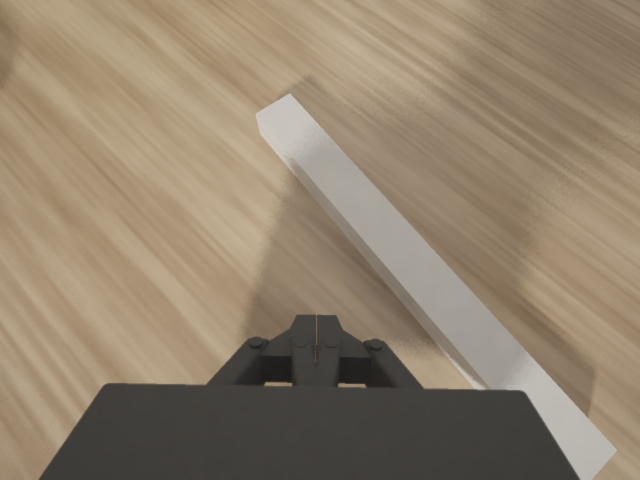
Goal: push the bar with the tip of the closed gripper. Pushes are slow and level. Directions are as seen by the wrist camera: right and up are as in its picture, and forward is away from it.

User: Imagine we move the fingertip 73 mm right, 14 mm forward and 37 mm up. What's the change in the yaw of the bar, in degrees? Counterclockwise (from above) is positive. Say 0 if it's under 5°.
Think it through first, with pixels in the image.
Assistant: The push goes from [316, 327] to [484, 233].
In the image, it goes mostly right.
The center of mass is at [402, 260].
The push's line passes below the center of mass.
Pushing right, below the center of mass, turns it counterclockwise.
Answer: 27

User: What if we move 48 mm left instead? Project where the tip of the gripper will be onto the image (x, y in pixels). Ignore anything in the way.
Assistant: [195, 327]

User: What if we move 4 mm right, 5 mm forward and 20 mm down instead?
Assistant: [326, 373]
